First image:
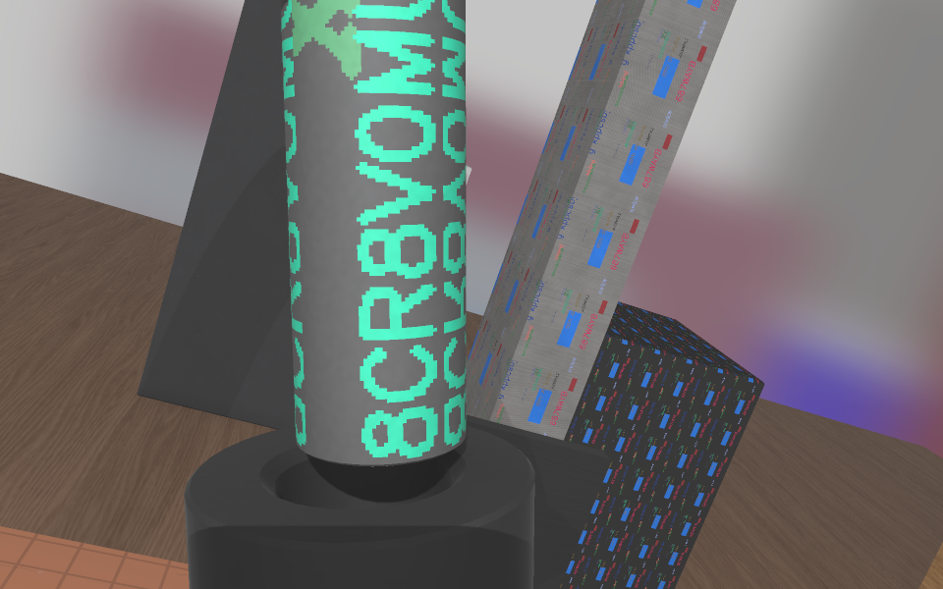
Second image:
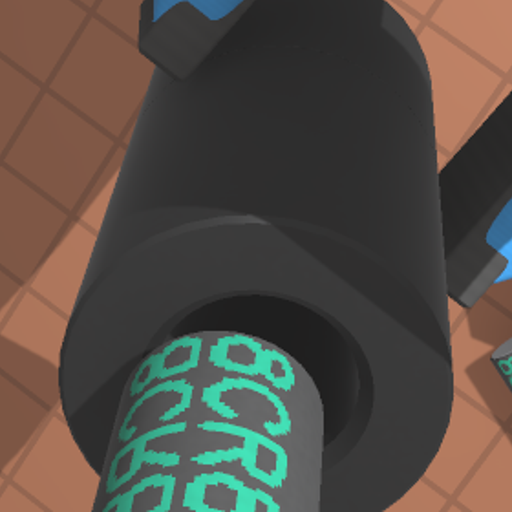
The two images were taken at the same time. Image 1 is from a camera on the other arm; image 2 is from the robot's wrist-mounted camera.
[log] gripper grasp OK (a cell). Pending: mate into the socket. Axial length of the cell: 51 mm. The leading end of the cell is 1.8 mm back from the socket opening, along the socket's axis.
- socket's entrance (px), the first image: [364, 467]
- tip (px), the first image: [382, 439]
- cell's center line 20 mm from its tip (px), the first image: [377, 202]
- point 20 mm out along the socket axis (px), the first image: [359, 226]
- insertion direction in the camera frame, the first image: [0.00, 0.99, 0.15]
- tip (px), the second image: [222, 413]
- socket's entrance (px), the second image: [255, 392]
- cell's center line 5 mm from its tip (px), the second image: [214, 461]
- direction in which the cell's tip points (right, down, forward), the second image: [0.02, -0.35, 0.94]
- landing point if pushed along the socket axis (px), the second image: [224, 397]
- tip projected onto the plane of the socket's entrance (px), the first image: [382, 459]
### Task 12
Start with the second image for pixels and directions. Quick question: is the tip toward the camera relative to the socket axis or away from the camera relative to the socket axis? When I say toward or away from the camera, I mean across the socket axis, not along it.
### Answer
away
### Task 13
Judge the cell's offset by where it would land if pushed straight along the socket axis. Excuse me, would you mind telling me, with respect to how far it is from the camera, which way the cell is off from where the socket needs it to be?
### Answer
Too far from the camera
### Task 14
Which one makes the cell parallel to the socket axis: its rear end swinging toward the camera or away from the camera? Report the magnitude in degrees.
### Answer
0°
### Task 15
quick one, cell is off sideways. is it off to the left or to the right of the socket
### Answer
to the left
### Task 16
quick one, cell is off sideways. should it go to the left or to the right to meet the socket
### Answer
to the right
